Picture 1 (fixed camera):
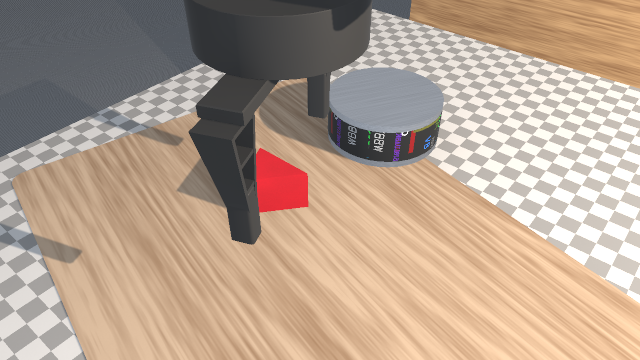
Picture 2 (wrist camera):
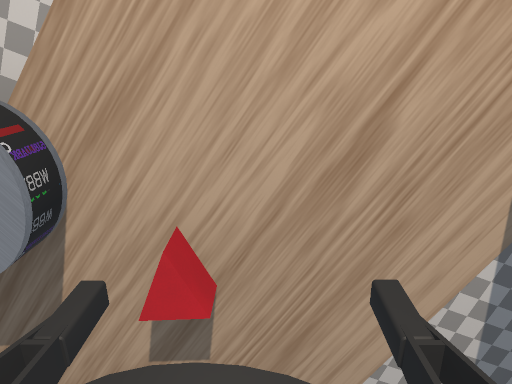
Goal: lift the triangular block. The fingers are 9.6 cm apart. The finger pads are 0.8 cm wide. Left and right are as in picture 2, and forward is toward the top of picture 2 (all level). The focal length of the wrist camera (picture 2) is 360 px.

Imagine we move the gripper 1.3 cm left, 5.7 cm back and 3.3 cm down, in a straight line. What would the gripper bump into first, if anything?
Nothing

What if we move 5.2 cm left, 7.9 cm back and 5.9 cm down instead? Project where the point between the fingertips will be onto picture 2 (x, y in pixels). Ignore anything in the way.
(159, 344)

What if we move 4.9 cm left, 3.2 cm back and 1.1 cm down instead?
(126, 339)
